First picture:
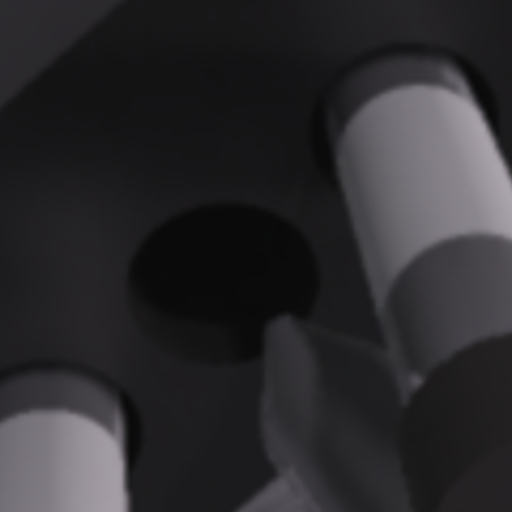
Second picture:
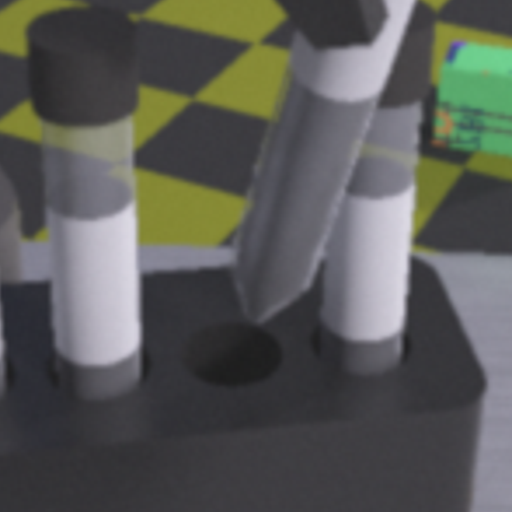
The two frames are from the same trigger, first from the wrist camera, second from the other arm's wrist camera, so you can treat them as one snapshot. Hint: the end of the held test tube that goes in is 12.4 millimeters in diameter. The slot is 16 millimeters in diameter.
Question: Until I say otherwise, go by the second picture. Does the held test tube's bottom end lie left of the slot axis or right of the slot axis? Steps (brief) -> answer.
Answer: Tip at (255, 314), slot at (231, 353)
Gap along the axis ≈ 9.0 mm
Pushed straight in, it lands at (254, 361)
Its miss has a component of 22.8 px right
Scale that way ≈ 6.46 px/mm
Offset = 22.8 / 6.46 = 3.5 mm
=> right
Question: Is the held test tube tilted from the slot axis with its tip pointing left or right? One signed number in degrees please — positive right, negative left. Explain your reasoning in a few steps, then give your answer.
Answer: Tip at (255, 314)
50 mm back along its center line: (336, 68)
If it were straight, that would be at (261, 9)
The difference has a component of 74.0 px right
At about 7.68 px/mm, that's 74.0 / 7.68 = 9.6 mm
Its tail end leans asin(9.6 / 50) = 11° that way, so its tip points left
=> -11
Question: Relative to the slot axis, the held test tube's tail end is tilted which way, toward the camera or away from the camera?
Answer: toward
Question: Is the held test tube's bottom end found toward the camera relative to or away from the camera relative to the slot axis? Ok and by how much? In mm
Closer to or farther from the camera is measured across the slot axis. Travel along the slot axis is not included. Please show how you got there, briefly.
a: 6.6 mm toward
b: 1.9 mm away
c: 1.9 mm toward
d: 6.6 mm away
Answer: The second picture: tip at (255, 314), slot at (231, 353)
The first picture: tip at (282, 332), slot at (224, 285)
Let g be the gap along the axis, d the offset away from the second picture's camera, and s the offset to the right in the second picture
s ≈ 3.5 mm
In the second picture it looks 5.9 mm out along the axis: 0.79 g + 0.62 d - 0.01 s = 5.9
In the first picture it looks 4.5 mm out along the axis: 0.5 g - 0.77 d - 0.41 s = 4.5
Solving: g = 9.0 mm, d = -1.9 mm
=> c
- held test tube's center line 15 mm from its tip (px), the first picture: (360, 440)
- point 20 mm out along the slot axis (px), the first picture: (242, 415)
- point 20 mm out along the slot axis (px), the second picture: (232, 246)
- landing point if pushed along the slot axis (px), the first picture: (272, 278)
